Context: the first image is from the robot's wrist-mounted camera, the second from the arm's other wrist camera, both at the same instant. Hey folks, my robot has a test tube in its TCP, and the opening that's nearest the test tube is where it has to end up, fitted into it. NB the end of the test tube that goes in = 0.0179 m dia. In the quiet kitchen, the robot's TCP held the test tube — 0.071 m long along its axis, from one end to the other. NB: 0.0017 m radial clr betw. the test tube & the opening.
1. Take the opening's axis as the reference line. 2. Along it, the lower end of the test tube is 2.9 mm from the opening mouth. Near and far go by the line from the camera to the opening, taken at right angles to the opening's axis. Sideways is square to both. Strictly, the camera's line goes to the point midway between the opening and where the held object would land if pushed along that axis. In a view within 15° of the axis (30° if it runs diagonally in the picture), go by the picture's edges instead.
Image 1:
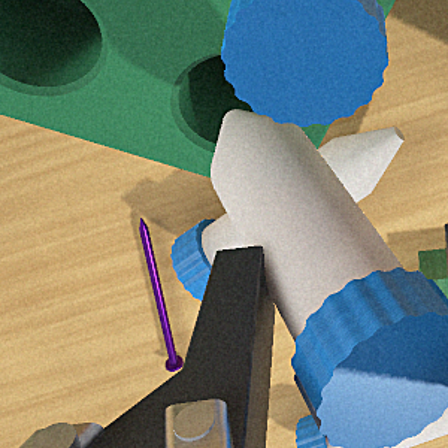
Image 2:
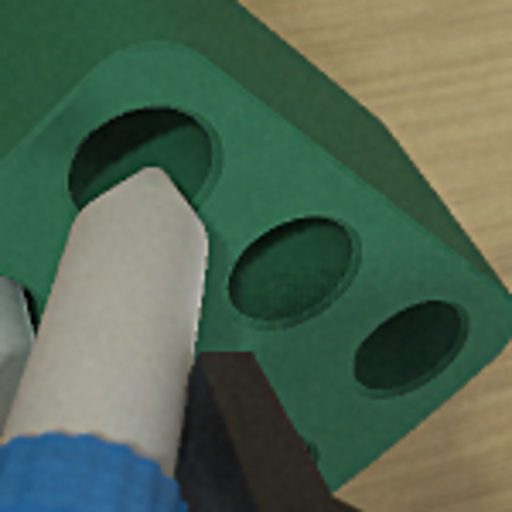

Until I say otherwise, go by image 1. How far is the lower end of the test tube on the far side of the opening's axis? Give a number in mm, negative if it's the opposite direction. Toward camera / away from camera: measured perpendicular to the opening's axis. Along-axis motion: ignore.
1.2

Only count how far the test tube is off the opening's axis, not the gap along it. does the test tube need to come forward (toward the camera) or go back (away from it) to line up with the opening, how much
forward, 1.2 mm

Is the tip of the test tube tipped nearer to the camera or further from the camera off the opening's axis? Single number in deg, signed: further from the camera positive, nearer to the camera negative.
7

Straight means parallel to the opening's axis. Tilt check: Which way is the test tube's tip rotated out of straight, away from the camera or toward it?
The tip is rotated 7° away from the camera.
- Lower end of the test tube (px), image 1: (234, 119)
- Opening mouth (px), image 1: (236, 105)
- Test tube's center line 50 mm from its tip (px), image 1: (336, 282)
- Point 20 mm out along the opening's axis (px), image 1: (225, 170)
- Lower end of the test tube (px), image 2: (152, 180)
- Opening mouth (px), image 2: (143, 175)
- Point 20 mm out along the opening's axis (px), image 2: (182, 264)
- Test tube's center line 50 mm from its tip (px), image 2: (94, 429)
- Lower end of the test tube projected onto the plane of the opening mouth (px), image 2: (146, 168)
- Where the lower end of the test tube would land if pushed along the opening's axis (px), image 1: (236, 111)
